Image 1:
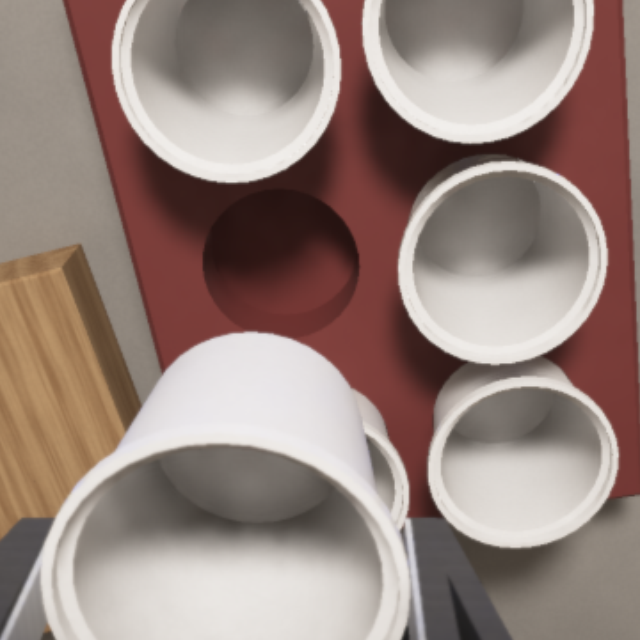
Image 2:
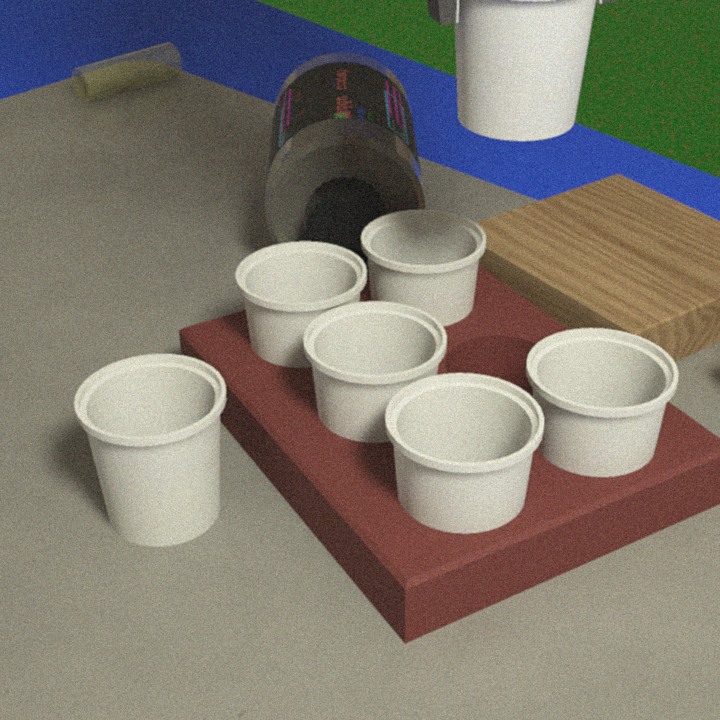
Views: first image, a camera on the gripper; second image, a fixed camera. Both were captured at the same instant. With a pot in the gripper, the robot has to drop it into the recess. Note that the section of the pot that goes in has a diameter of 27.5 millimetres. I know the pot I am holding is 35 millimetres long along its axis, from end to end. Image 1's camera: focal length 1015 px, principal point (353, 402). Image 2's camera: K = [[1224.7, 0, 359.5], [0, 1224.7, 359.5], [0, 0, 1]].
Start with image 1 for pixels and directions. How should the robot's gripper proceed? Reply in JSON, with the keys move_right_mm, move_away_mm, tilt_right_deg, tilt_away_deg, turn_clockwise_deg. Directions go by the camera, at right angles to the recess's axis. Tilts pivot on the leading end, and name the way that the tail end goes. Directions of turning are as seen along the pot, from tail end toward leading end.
{"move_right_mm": 0.0, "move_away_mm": 0.2, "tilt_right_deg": 0, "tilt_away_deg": 0, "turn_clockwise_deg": 0}
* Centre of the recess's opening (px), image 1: (281, 266)
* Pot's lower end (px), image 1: (254, 433)
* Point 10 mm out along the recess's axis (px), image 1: (278, 283)
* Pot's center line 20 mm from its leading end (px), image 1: (240, 514)
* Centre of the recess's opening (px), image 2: (500, 364)
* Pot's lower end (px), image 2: (516, 117)
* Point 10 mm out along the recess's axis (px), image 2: (502, 332)
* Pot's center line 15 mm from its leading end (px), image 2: (520, 56)
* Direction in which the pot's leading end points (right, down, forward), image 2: [0.00, 0.84, 0.55]
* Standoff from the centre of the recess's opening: 70 mm
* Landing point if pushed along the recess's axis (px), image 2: (501, 364)
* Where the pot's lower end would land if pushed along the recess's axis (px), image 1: (281, 265)
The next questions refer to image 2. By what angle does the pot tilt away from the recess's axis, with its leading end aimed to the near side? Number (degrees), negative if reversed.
0
